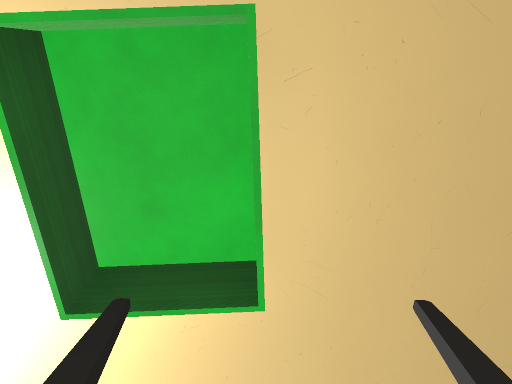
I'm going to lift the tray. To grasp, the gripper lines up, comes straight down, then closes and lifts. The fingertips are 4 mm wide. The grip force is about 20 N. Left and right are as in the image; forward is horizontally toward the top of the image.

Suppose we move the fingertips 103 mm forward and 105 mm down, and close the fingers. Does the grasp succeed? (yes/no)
no

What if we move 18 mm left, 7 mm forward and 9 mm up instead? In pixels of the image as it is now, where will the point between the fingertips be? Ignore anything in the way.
[217, 304]

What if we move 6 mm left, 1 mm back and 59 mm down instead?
[254, 226]

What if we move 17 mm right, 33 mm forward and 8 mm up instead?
[334, 228]

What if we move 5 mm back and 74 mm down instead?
[264, 219]

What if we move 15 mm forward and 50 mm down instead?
[266, 205]

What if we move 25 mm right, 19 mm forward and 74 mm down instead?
[312, 179]

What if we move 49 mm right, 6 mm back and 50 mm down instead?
[365, 242]

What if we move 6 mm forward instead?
[273, 287]
